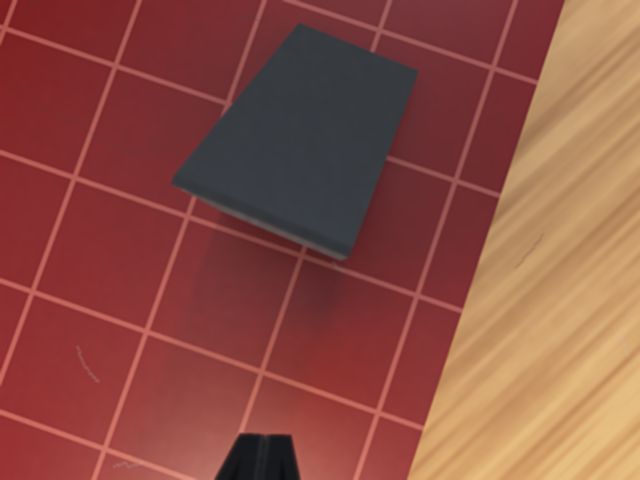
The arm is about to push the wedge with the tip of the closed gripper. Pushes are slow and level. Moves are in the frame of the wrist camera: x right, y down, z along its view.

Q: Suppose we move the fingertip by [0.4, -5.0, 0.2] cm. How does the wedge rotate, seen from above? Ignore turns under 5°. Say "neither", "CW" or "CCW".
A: neither

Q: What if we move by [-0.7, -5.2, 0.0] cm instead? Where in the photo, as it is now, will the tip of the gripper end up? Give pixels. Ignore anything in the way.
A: [227, 192]

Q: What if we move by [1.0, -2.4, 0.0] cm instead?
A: [318, 340]
